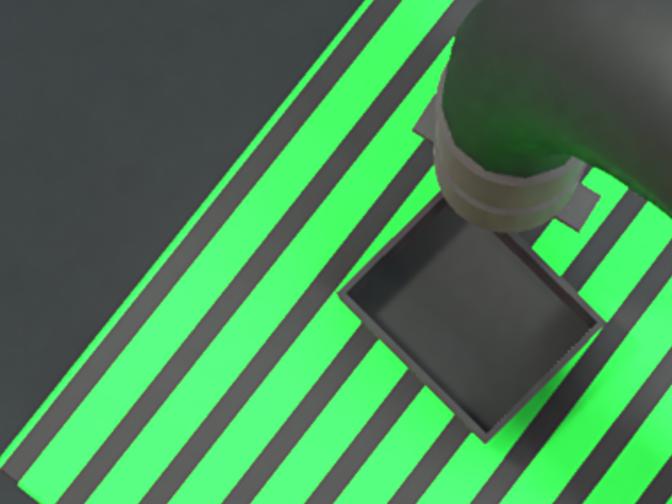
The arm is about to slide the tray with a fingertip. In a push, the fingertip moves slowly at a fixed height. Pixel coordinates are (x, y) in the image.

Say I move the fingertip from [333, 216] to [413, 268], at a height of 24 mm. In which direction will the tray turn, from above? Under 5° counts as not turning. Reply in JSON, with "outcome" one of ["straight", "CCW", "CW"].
{"outcome": "straight"}
